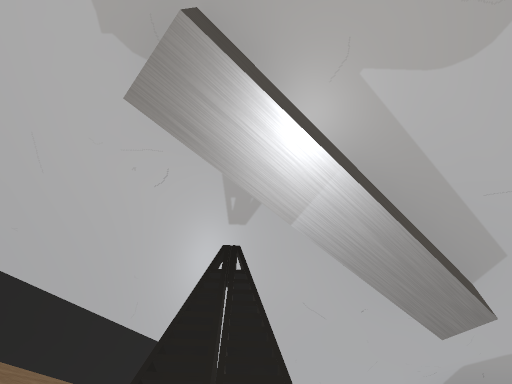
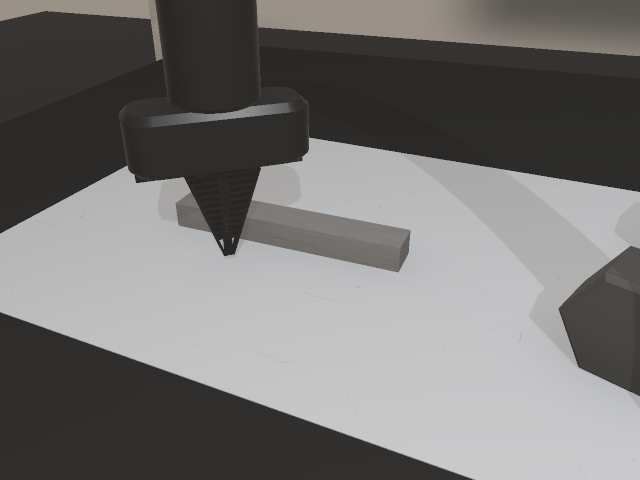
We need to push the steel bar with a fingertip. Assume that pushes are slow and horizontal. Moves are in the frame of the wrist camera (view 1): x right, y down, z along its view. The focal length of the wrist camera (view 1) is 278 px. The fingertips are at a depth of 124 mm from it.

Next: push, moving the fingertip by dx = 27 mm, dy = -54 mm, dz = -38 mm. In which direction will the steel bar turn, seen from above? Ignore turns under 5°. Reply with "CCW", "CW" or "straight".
CW
